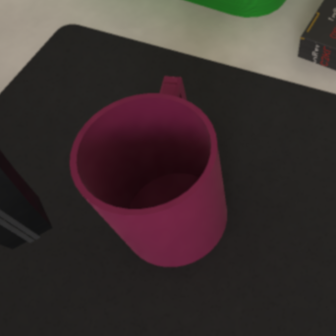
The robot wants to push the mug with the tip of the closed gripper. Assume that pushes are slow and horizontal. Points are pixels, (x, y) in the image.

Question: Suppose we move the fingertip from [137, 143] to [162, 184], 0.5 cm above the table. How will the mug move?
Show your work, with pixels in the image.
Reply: In the image, it goes mostly down.
The center of mass is at [167, 185]. Projected to the push's height, it's at [176, 206].
The push's line passes through the center of mass.
Pushing down, through the center of mass, slides it with almost no turn.
Answer: It slides along with almost no turn.
